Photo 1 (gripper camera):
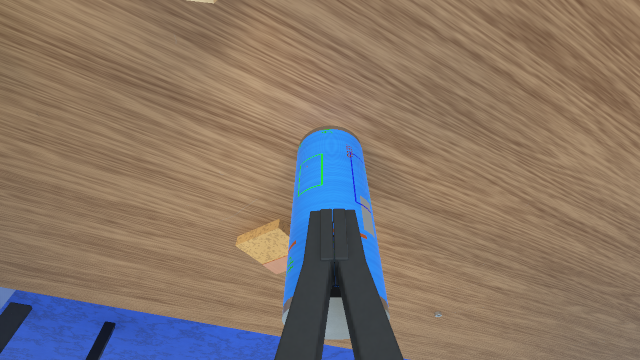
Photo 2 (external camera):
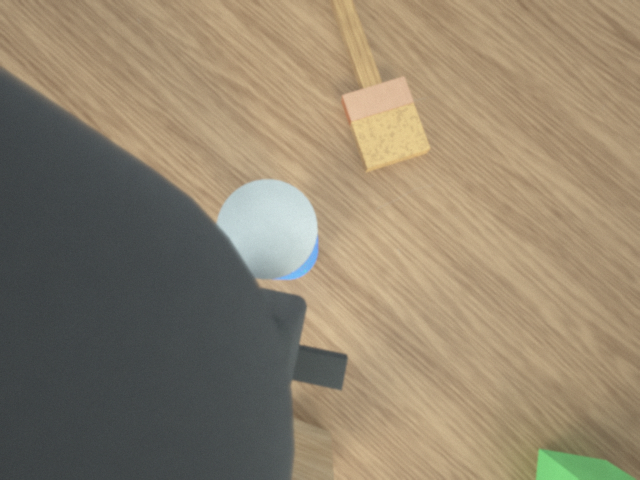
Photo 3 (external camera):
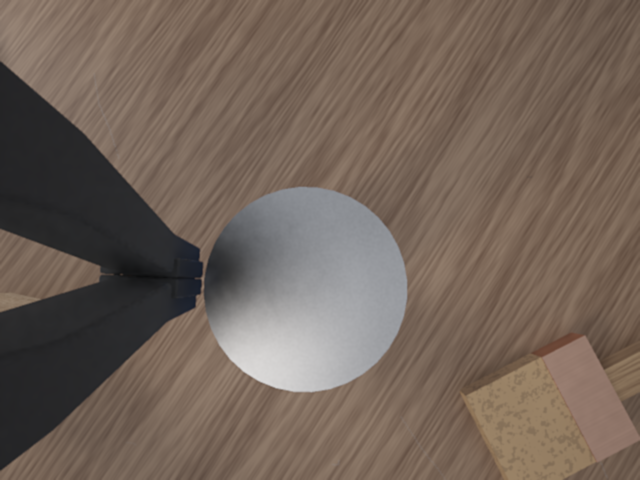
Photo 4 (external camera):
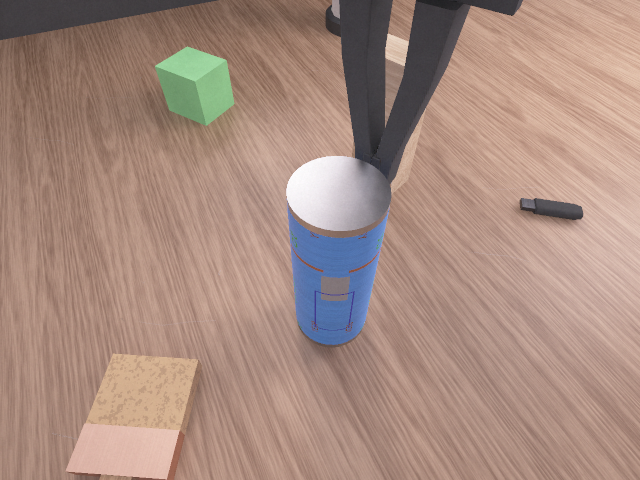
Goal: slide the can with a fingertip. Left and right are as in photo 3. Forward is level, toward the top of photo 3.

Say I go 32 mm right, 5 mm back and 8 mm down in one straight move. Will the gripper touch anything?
Yes.
